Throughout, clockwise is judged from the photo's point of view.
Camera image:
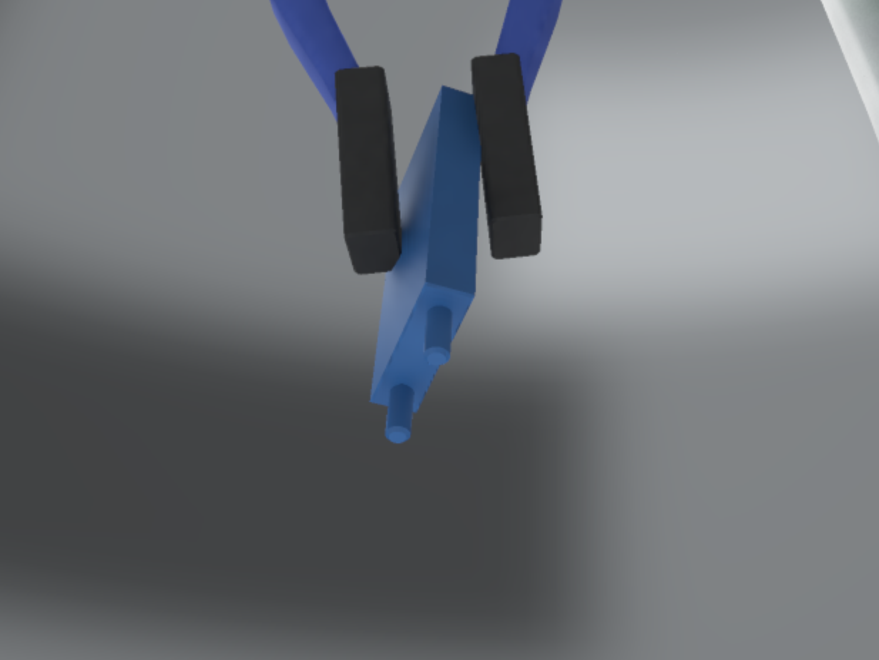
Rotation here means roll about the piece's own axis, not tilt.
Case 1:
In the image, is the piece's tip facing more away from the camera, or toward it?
Toward

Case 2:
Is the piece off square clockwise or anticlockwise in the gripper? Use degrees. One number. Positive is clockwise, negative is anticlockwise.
+23.4
